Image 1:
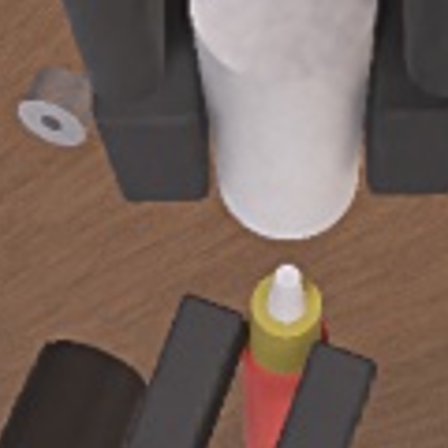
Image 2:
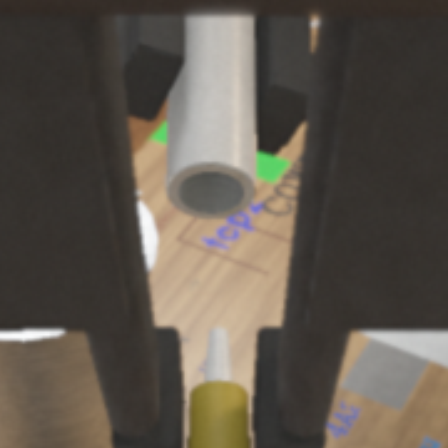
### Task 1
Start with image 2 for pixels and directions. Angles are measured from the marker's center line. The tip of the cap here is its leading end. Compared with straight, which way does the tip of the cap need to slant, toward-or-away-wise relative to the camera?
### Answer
Toward the camera
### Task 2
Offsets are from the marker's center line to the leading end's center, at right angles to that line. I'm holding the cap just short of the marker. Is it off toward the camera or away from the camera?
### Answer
It's off away from the camera.
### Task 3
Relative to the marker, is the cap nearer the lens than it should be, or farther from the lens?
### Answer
Farther
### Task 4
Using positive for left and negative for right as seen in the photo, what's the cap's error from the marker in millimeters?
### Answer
+1.0 mm
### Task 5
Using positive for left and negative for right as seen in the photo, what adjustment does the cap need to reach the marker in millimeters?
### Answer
-1.0 mm
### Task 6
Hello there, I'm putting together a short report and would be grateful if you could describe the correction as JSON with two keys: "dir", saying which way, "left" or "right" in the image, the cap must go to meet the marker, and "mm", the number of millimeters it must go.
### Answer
{"dir": "right", "mm": 1.0}
